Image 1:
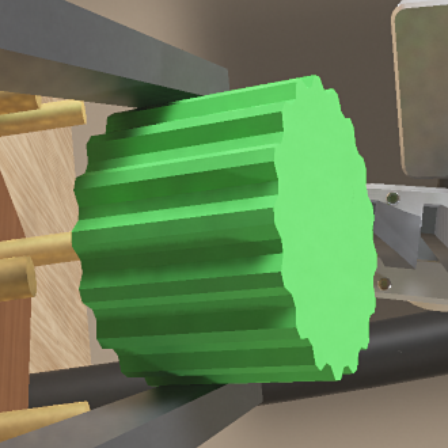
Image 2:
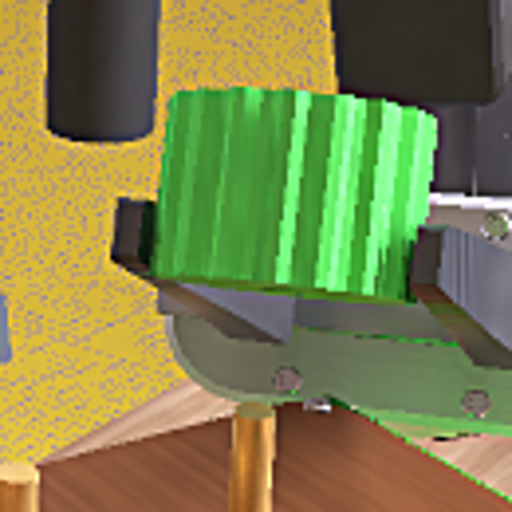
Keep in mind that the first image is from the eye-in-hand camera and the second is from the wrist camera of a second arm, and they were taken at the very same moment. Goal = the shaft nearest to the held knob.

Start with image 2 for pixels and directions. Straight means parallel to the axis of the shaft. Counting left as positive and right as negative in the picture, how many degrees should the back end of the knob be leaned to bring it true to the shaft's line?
3°
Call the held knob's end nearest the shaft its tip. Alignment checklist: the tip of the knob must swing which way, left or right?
right
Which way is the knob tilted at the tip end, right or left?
Left
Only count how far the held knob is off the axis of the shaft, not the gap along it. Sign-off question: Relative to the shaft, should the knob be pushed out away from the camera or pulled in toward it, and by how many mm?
In toward the camera, 3.4 mm
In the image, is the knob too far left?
No
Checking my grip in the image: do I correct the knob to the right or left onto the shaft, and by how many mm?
Left, 2.2 mm
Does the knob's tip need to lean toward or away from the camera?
It needs to lean away from the camera.
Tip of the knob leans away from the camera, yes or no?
No
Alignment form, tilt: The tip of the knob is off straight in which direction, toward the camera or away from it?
The tip is off straight by 25° toward the camera.
